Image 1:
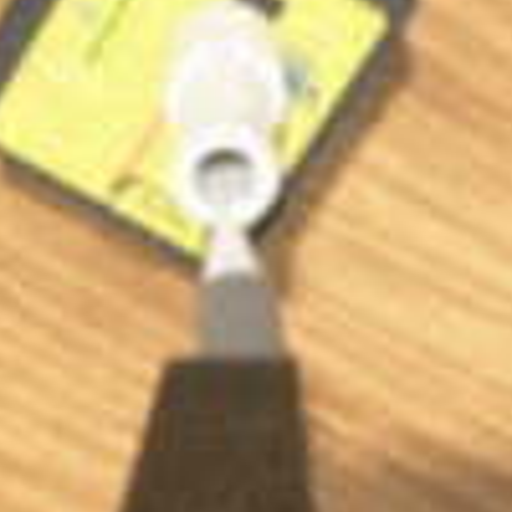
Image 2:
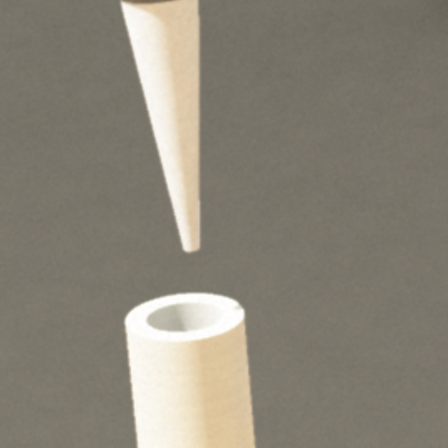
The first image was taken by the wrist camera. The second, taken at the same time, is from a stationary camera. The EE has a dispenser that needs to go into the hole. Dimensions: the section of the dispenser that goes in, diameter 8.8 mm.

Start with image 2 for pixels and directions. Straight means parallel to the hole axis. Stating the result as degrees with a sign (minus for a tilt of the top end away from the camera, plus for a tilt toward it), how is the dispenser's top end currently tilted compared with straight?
-2°

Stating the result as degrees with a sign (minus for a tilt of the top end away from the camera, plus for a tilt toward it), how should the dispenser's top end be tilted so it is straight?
+2°

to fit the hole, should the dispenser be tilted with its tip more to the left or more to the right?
left

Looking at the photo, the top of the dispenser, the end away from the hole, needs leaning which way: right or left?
right

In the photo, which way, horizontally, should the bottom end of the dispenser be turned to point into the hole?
Left

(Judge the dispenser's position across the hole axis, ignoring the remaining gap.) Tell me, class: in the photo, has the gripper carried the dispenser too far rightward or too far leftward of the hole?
It has carried it too far rightward.

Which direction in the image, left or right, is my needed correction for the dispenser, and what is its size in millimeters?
Left, 2 mm

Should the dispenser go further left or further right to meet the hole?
left
